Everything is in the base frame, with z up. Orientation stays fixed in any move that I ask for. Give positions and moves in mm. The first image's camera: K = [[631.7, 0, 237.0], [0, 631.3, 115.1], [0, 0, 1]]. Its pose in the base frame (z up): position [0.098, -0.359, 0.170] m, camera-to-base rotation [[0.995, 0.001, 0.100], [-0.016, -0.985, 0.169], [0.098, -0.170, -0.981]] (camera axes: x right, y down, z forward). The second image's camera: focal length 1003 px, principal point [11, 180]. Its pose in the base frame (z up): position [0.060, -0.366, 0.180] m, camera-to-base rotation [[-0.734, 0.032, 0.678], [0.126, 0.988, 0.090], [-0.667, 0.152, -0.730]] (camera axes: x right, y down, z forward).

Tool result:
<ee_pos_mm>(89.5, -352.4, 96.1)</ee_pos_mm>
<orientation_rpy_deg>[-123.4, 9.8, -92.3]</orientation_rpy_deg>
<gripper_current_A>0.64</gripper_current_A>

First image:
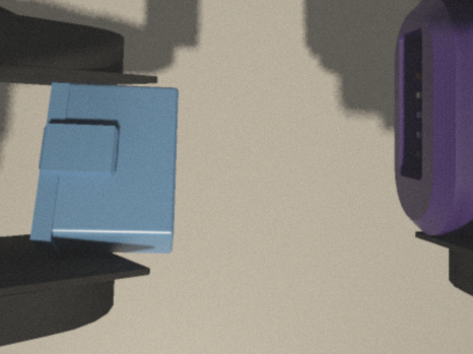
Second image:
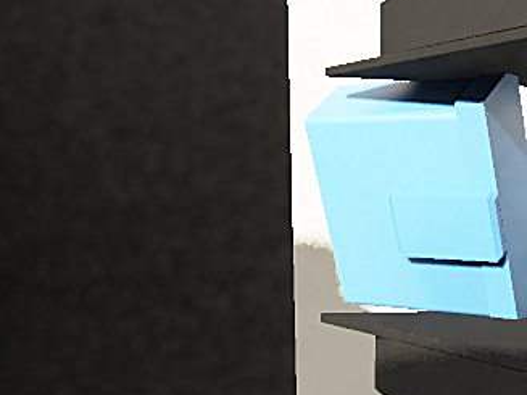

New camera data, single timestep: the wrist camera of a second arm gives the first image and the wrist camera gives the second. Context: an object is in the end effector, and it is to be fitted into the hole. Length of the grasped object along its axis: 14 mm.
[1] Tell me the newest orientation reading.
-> [-123.4, 9.8, -92.3]
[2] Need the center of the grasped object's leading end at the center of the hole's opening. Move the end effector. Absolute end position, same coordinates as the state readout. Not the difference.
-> (118.8, -344.3, 93.9)
